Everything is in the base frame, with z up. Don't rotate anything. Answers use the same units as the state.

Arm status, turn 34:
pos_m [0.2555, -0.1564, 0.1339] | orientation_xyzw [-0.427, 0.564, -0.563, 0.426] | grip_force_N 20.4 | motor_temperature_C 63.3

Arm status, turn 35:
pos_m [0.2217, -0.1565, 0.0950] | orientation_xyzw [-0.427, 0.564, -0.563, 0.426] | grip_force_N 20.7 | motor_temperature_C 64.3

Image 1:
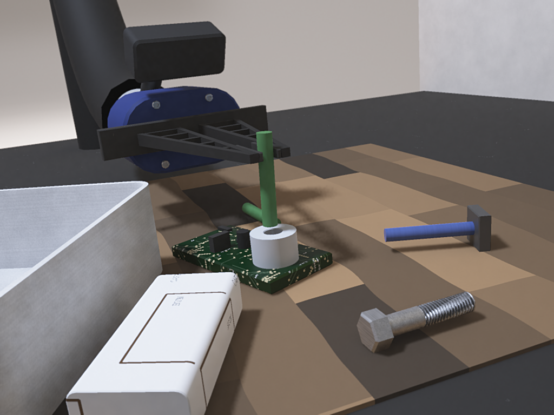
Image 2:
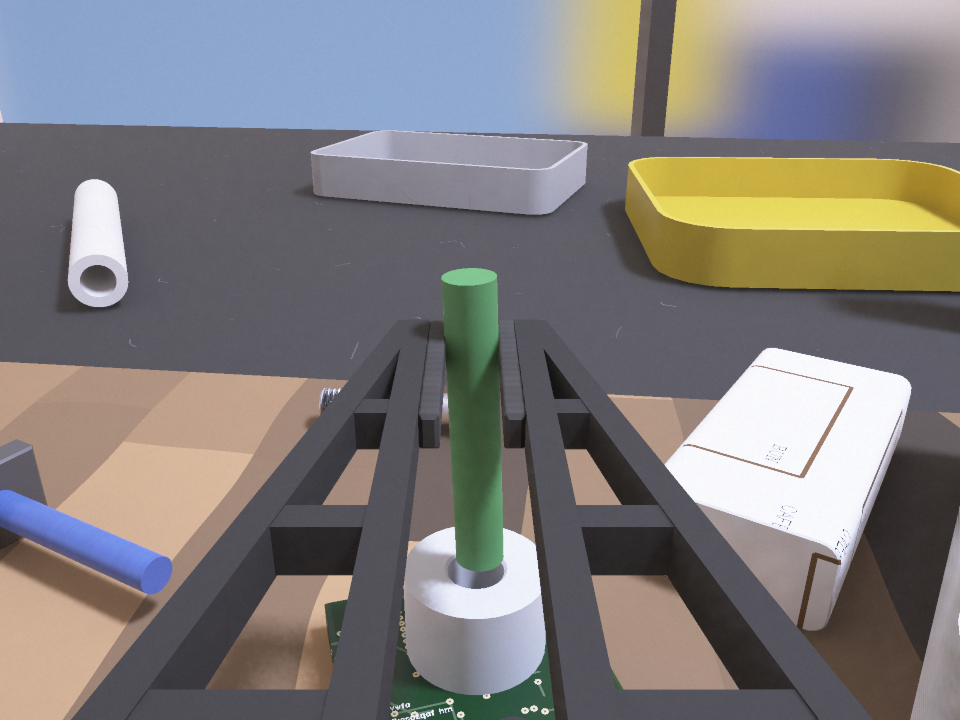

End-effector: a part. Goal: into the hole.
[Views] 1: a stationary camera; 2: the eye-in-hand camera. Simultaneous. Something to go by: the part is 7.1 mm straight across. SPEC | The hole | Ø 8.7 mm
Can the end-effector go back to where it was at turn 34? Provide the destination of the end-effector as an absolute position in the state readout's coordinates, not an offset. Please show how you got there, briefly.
Now at [0.2217, -0.1565, 0.0950]
Move by [0.0338, 0.0001, 0.0389]
x: 0.2217 + 0.0338 = 0.2555
y: -0.1565 + 0.0001 = -0.1564
z: 0.0950 + 0.0389 = 0.1339
Answer: [0.2555, -0.1564, 0.1339]
